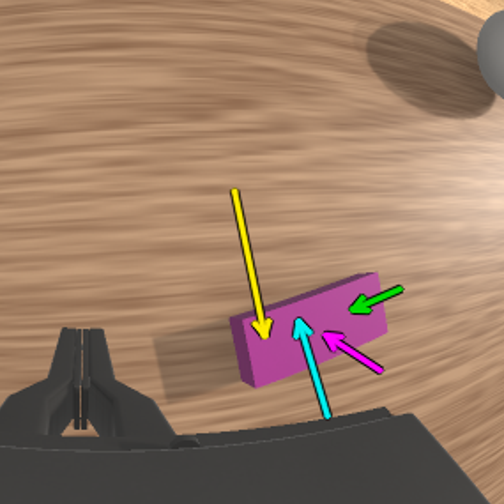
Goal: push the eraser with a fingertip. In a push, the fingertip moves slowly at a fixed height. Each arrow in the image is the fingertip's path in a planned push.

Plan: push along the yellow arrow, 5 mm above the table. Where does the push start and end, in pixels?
From (234, 190) to (264, 335)

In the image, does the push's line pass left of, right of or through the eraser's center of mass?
Left of it

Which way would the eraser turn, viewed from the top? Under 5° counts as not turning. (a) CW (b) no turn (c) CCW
c
